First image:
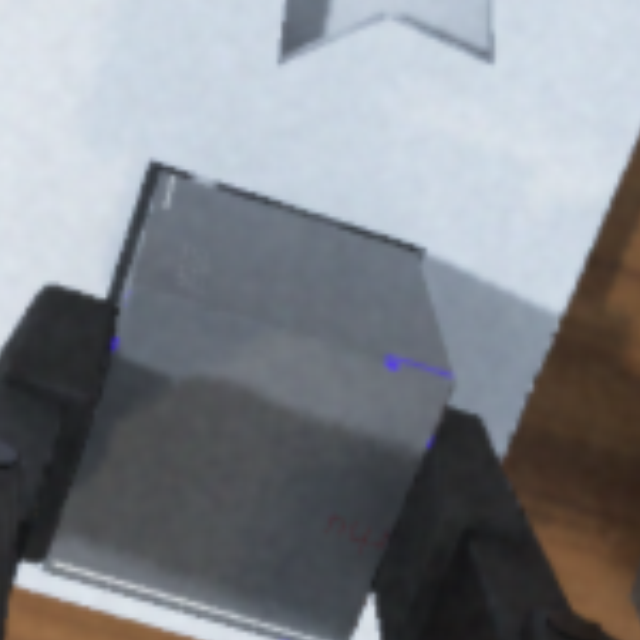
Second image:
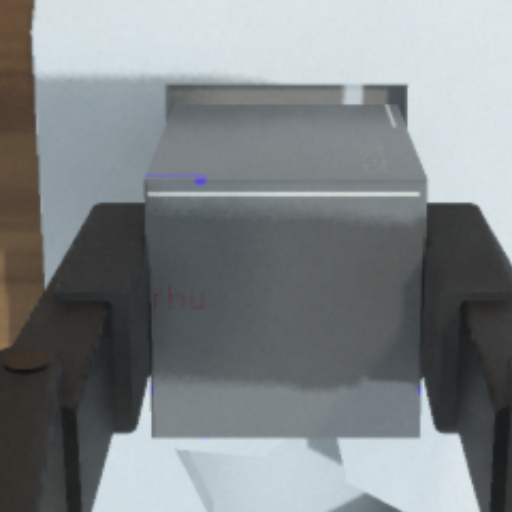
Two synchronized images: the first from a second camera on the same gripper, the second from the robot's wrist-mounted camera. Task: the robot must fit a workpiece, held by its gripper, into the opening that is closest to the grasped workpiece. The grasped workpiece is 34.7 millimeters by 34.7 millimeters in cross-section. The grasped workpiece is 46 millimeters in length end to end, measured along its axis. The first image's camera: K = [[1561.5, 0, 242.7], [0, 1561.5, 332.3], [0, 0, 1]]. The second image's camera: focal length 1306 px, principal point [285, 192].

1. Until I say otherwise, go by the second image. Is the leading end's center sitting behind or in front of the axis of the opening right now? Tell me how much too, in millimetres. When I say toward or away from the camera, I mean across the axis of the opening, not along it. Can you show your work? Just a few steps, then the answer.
The second image: leading end at [285, 211], opening at [286, 200]
The first image: leading end at [247, 331], opening at [243, 334]
Let g be the gap along the axis, d the offset away from the second image's camera, and s the offset to the right in the second image
s ≈ -0.1 mm
In the second image it looks 1.7 mm out along the axis: 0.28 g + 0.96 d = 1.7
In the first image it looks -0.5 mm out along the axis: 0.34 g - 0.9 d - 0.27 s = -0.5
Solving: g = 1.8 mm, d = 1.3 mm
Final answer: 1.3 mm behind
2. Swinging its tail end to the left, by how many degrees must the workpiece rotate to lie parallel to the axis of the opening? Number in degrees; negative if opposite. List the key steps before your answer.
Leading end at [285, 211]
30 mm back along its center line: [285, 273]
If it were straight, that would be at [285, 274]
The difference has a component of 0.2 px to the right
At about 7.3 px/mm, that's 0.2 / 7.3 = 0.0 mm
Its tail end leans asin(0.0 / 30) = 0° that way
Final answer: 0
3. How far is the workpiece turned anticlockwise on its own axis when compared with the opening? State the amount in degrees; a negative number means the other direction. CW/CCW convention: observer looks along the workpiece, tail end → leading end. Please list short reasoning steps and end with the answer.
Across its leading end, its midline runs from [179, 211] to [391, 211]
Matched to the opening, that would run from [179, 211] to [391, 211]
So it's rolled about 0°
Final answer: 0
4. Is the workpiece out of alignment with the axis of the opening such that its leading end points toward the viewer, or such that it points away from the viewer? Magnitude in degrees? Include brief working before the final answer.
If it were straight, the workpiece would be seen about 17° from end-on
It's seen about 16° from end-on
Its tail end leans 17 - 16 = 1° toward the viewer, so its leading end points away from the viewer
Final answer: 1 degree away
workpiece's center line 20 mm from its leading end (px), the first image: [245, 388]
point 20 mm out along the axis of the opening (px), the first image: [242, 390]
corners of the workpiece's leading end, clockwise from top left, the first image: [163, 174], [411, 253], [326, 477], [89, 405]
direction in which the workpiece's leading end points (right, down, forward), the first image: [0.01, -0.35, 0.94]
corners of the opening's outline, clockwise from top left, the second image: [164, 83], [408, 83], [402, 311], [170, 311]
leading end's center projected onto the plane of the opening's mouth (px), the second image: [285, 208]
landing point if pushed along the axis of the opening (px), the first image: [247, 326]
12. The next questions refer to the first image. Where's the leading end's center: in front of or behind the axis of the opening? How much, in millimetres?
1.2 mm in front
